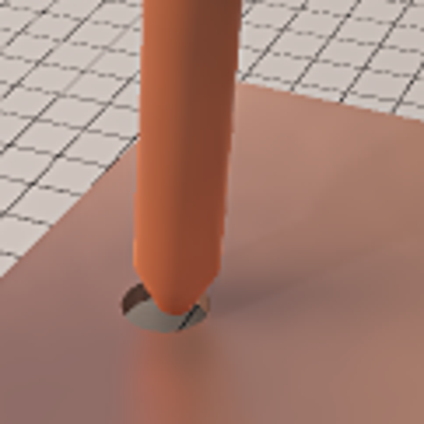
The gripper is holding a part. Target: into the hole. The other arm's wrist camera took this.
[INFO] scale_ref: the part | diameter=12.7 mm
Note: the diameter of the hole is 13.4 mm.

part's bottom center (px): (174, 303)
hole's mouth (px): (166, 304)
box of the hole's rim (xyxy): [121, 277, 210, 332]
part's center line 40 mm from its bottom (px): (188, 67)
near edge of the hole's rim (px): (166, 332)
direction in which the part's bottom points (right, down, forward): [-0.01, 0.78, 0.63]
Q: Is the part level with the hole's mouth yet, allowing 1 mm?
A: yes
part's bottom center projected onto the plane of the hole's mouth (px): (174, 305)
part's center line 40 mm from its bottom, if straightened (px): (168, 63)
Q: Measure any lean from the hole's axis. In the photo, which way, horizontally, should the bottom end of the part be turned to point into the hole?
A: Right
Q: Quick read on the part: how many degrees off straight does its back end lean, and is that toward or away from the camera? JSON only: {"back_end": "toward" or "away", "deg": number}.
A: {"back_end": "toward", "deg": 2}
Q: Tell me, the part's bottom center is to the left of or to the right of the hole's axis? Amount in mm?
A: right, 1 mm
